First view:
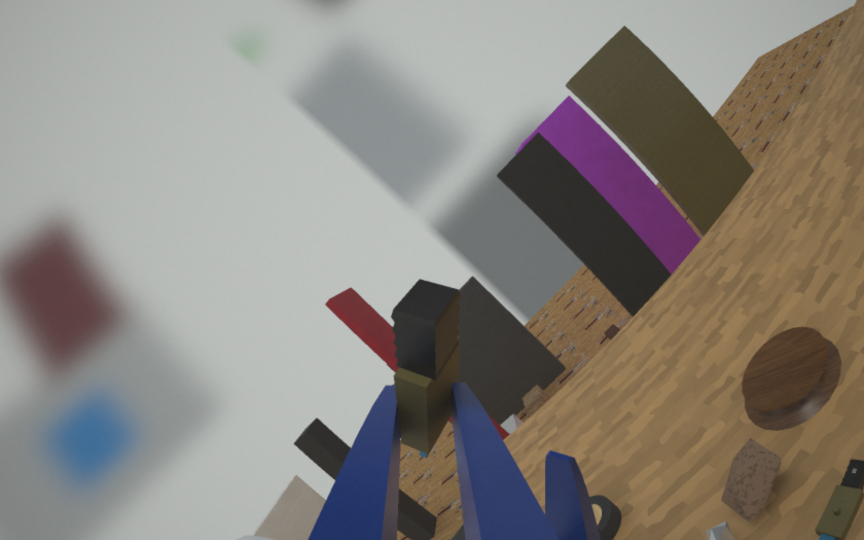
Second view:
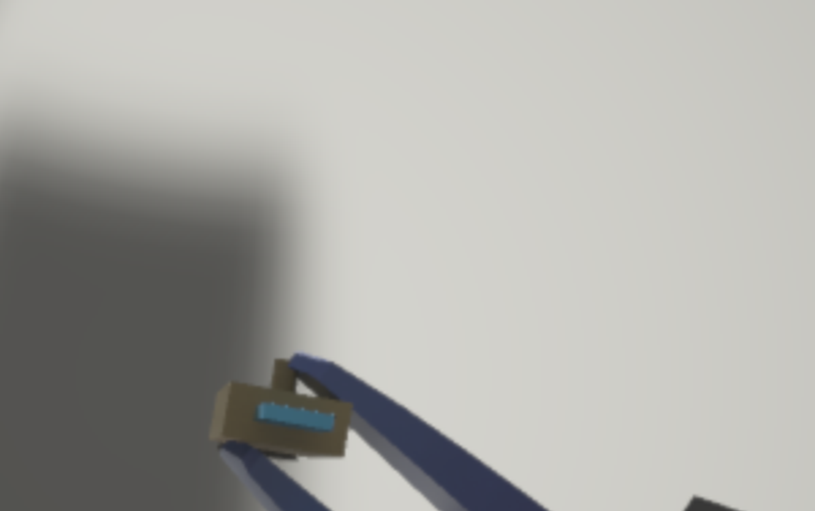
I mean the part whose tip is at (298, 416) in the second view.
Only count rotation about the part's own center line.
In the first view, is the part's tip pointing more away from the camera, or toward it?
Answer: Away
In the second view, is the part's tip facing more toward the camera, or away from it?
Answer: Toward
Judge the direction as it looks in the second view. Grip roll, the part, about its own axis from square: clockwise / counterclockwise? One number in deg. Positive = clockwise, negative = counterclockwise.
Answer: -28
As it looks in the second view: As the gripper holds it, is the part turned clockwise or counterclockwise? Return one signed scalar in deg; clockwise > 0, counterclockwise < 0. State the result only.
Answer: -28
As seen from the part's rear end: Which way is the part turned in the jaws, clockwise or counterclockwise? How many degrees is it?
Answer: Clockwise, 28 degrees
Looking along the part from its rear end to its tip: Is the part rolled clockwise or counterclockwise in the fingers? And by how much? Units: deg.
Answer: Clockwise, 28 degrees
